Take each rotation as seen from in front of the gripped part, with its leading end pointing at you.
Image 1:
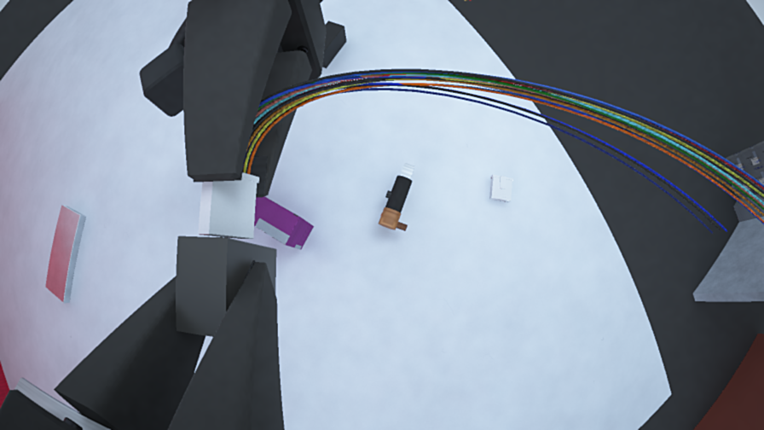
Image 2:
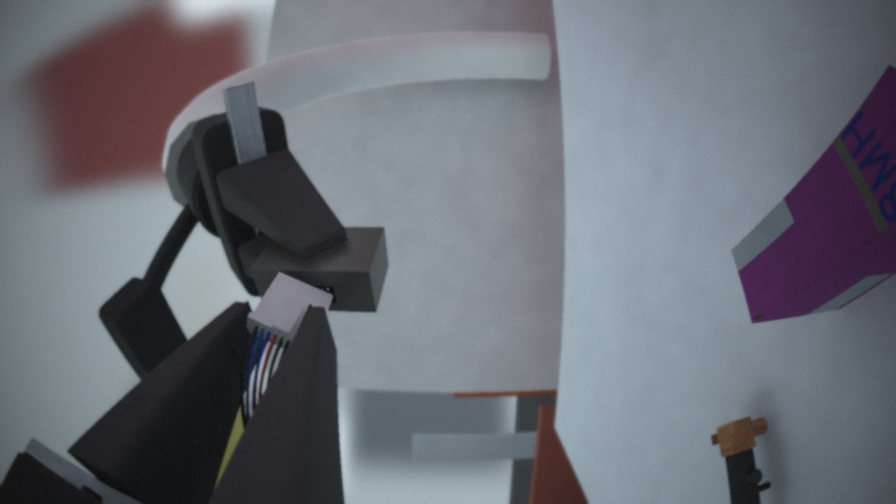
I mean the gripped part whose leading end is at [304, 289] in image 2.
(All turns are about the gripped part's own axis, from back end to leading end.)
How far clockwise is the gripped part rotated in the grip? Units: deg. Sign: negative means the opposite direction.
-26
